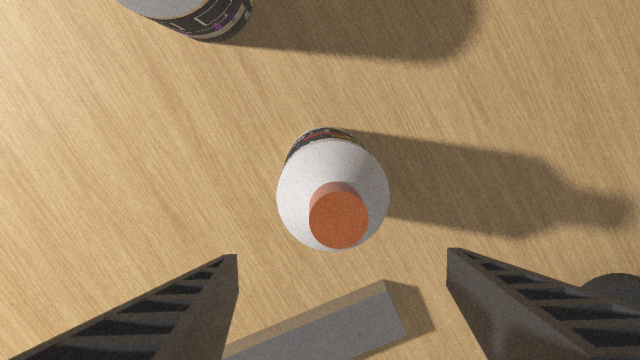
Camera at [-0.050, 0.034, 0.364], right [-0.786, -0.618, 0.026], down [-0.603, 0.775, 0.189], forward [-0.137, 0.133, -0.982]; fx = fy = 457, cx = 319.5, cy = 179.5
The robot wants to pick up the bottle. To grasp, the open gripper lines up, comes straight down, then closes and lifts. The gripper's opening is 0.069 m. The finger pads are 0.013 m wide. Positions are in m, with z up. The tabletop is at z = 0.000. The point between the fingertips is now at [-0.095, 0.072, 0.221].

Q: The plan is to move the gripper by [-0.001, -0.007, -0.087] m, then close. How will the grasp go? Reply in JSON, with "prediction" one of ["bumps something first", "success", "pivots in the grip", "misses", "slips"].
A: {"prediction": "success"}

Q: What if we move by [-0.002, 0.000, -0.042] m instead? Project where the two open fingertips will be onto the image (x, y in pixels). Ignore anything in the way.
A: [256, 236] and [419, 231]

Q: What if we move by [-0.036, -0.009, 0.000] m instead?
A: [338, 314] and [541, 308]

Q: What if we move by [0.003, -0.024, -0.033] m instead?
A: [279, 190] and [454, 185]

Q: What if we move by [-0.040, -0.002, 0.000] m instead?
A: [337, 337] and [537, 330]

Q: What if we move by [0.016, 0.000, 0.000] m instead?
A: [198, 245] and [410, 239]

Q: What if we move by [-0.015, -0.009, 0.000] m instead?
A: [291, 278] and [498, 272]

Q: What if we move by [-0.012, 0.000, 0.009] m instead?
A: [263, 306] and [483, 299]

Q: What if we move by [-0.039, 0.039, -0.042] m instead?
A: [271, 353] and [427, 348]
